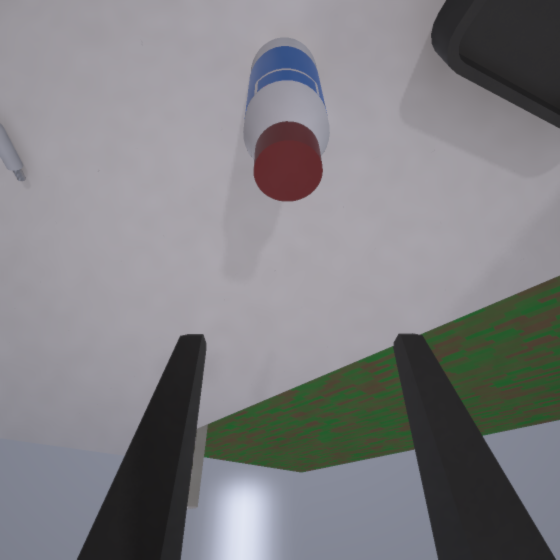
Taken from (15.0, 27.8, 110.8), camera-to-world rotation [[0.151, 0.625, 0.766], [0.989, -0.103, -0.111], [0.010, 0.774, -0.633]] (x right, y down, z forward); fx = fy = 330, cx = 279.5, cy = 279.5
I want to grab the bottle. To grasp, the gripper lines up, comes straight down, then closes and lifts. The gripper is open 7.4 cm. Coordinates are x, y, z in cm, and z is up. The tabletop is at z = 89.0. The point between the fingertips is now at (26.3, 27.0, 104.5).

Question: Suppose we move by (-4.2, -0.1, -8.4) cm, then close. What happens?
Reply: It's held firmly, and lifts cleanly.

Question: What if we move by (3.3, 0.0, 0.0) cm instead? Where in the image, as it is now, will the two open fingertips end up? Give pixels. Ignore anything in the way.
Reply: (227, 373) and (387, 372)

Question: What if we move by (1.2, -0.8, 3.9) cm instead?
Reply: (178, 459) and (393, 457)
